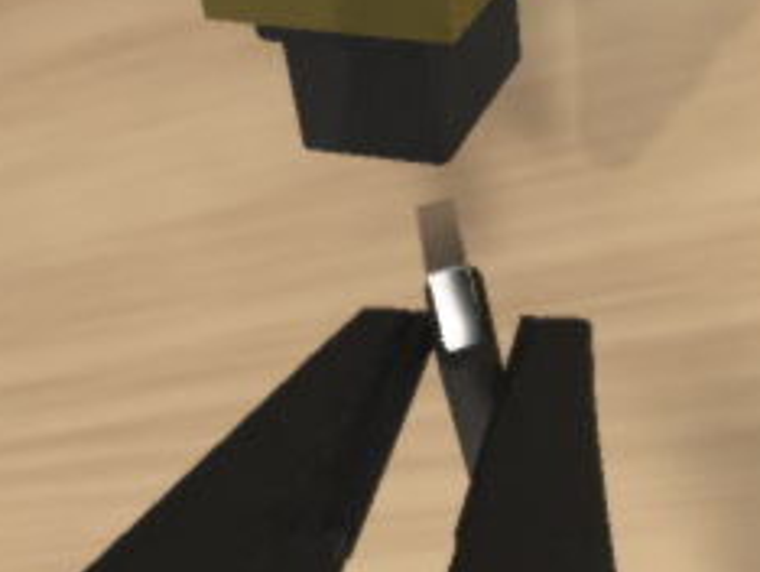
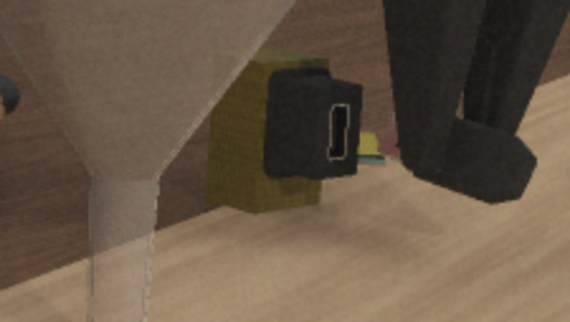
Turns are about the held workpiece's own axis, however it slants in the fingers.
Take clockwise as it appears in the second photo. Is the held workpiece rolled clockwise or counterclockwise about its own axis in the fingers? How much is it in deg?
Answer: 22° clockwise

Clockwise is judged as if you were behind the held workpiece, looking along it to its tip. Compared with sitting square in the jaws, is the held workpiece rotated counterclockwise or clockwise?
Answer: clockwise
